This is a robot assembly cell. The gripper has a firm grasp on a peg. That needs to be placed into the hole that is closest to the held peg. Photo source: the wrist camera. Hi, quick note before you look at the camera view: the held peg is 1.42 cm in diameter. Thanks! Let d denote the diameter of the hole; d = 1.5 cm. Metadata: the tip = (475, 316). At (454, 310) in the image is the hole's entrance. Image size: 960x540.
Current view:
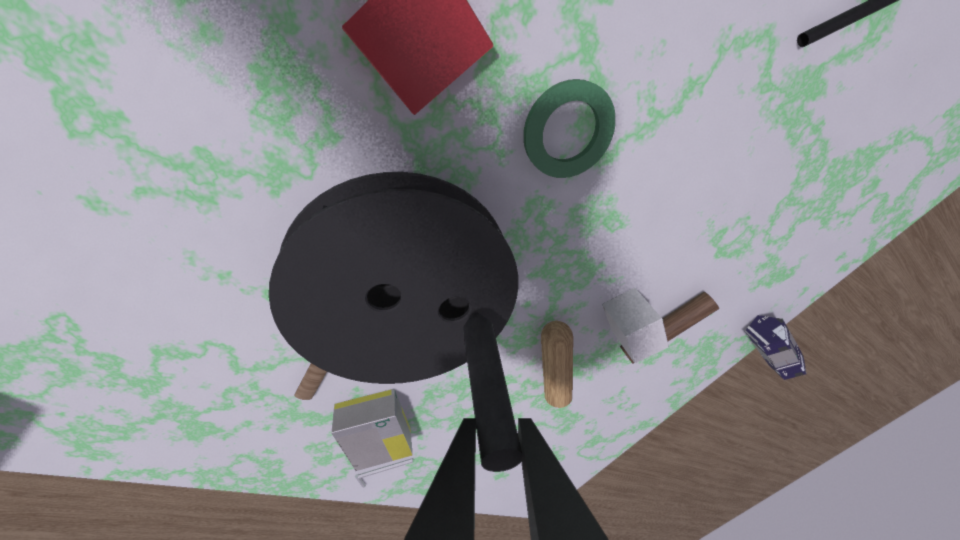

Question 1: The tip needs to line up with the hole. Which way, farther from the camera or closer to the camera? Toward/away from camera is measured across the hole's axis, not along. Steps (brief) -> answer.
Tip at (475, 316), hole at (454, 310)
Gap along the axis ≈ 3.1 mm
Pushed straight in, it lands at (474, 312)
Its miss has a component of 7.6 px farther from the camera
Scale that way ≈ 1.54 px/mm
Offset = 7.6 / 1.54 = 4.9 mm
=> Closer
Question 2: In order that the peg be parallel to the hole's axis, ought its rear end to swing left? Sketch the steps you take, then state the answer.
Tip at (475, 316)
50 mm back along its center line: (492, 406)
If it were straight, that would be at (503, 404)
The difference has a component of 11.2 px left
At about 2.66 px/mm, that's 11.2 / 2.66 = 4.2 mm
Its rear end leans asin(4.2 / 50) = 5° that way, so its tip points right
=> No
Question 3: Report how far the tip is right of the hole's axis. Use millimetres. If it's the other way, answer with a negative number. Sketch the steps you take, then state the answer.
Tip at (475, 316), hole at (454, 310)
Gap along the axis ≈ 3.1 mm
Pushed straight in, it lands at (474, 312)
Its miss has a component of 18.4 px right
Scale that way ≈ 2.08 px/mm
Offset = 18.4 / 2.08 = 8.8 mm
=> 8.8
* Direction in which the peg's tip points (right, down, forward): [-0.13, -0.58, 0.80]
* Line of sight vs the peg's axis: 43°
